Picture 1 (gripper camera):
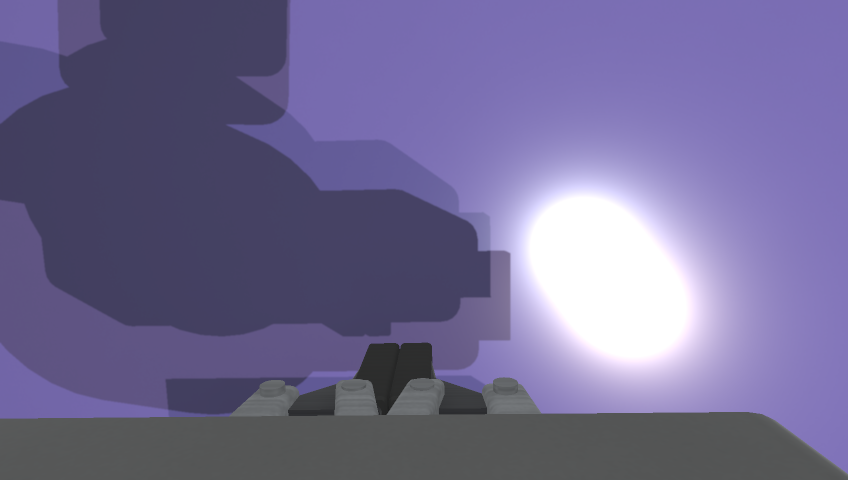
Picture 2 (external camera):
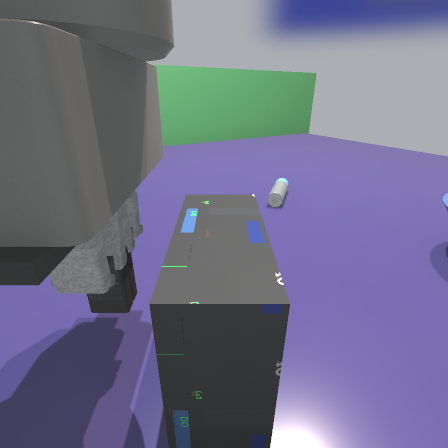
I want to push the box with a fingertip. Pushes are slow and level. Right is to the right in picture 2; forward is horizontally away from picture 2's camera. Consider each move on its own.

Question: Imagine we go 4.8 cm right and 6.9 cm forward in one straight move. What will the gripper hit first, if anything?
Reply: The box

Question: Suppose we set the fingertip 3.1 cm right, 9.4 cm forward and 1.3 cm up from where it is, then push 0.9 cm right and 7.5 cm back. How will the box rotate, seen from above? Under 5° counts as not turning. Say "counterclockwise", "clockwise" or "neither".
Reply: counterclockwise

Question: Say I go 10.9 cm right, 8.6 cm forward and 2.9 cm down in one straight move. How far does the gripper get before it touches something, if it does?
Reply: About 2.7 cm

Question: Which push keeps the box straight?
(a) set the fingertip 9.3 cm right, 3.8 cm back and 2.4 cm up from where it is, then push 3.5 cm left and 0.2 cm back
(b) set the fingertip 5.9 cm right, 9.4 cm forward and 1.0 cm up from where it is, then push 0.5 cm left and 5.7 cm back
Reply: (b)

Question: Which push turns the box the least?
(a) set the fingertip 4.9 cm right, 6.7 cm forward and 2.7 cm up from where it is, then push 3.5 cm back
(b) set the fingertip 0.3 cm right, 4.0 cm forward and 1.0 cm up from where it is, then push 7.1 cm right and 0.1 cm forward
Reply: (a)

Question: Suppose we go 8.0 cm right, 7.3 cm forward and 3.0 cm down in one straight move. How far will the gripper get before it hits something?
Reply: About 2.8 cm
